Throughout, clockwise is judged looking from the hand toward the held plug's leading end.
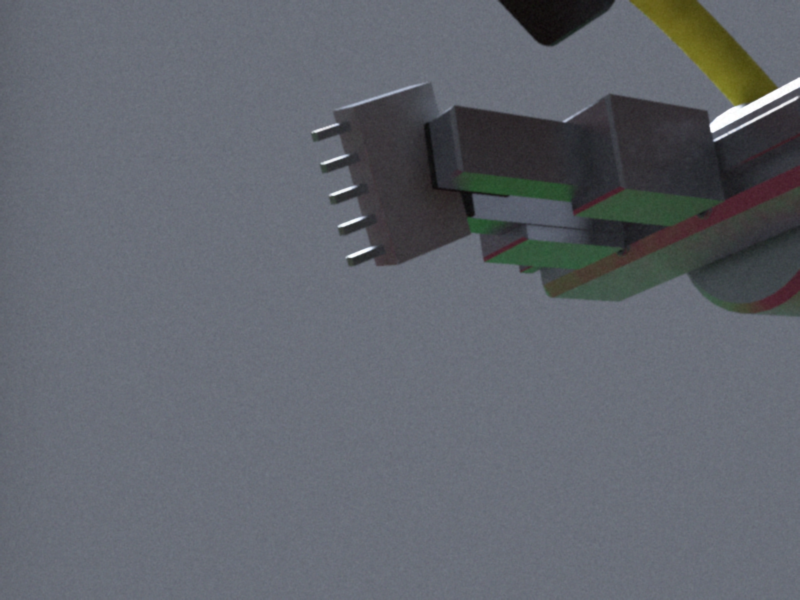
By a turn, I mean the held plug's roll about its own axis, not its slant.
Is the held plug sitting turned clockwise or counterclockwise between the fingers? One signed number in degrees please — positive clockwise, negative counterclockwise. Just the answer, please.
-15.9

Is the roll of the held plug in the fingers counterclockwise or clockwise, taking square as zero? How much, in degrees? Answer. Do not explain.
Counterclockwise, 15.9°
